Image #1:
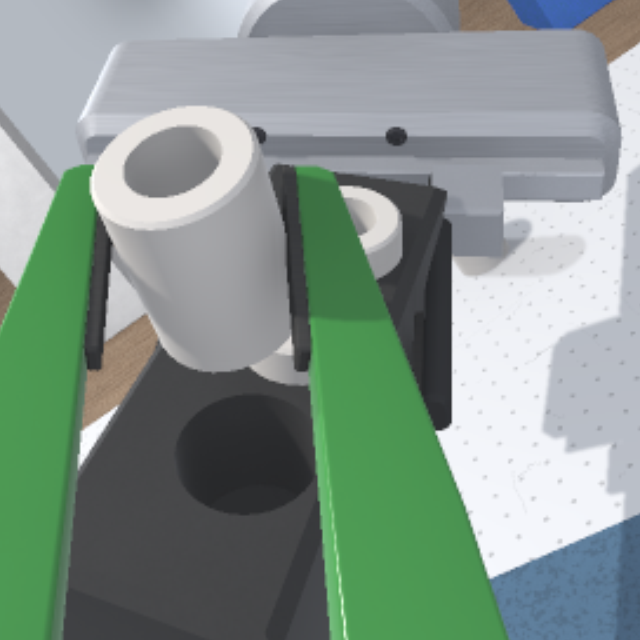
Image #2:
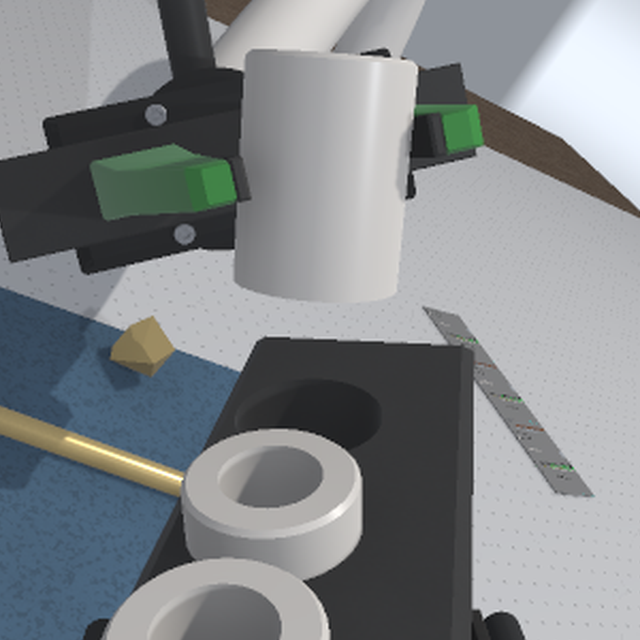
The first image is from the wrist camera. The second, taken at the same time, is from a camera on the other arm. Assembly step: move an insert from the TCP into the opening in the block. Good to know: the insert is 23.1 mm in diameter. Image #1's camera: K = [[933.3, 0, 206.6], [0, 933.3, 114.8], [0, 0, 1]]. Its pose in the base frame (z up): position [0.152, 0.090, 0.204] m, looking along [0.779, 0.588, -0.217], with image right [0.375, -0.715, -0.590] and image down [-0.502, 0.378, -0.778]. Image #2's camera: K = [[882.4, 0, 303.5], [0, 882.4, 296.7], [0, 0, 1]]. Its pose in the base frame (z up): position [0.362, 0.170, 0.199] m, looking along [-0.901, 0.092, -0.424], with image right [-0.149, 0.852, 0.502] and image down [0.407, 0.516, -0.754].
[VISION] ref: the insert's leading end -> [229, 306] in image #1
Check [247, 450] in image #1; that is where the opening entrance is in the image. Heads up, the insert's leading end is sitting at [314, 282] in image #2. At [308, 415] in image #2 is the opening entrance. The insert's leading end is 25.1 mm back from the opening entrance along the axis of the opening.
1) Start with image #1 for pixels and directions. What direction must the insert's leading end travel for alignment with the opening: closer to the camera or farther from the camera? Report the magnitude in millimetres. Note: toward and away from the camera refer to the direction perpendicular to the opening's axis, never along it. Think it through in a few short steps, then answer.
Image #1: leading end at [229, 306], opening at [247, 450]
Image #2: leading end at [314, 282], opening at [308, 415]
Let g be the gap along the axis, d the offset away from image #1's camera, and s the offset to the right in image #1
s ≈ 0.0 mm
In image #1 it looks 20.6 mm out along the axis: 0.64 g + 0.77 d = 20.6
In image #2 it looks 18.5 mm out along the axis: 0.85 g - 0.5 d - 0.15 s = 18.5
Solving: g = 25.2 mm, d = 5.8 mm
Answer: 5.8 mm closer
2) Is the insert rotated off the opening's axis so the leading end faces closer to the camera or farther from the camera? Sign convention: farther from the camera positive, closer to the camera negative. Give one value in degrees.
8
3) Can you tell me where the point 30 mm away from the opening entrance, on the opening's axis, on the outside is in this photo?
[229, 308]
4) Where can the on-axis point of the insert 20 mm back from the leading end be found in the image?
[194, 217]
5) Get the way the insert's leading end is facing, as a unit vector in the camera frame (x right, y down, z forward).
[0.25, 0.75, 0.62]
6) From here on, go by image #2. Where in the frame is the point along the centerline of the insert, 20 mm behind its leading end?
[325, 139]
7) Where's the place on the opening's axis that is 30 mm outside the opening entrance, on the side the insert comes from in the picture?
[301, 237]
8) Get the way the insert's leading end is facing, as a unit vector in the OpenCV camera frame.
[-0.07, 0.97, 0.23]
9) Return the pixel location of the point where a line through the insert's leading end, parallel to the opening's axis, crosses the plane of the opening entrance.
[320, 434]
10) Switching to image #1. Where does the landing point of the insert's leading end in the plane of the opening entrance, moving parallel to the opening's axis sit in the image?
[243, 421]
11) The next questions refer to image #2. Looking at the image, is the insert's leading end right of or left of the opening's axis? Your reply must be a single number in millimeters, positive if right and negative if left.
1.7
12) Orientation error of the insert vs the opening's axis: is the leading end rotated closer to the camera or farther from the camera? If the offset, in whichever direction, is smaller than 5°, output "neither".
closer
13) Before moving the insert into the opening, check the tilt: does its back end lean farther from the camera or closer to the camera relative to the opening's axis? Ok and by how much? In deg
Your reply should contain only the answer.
11° farther
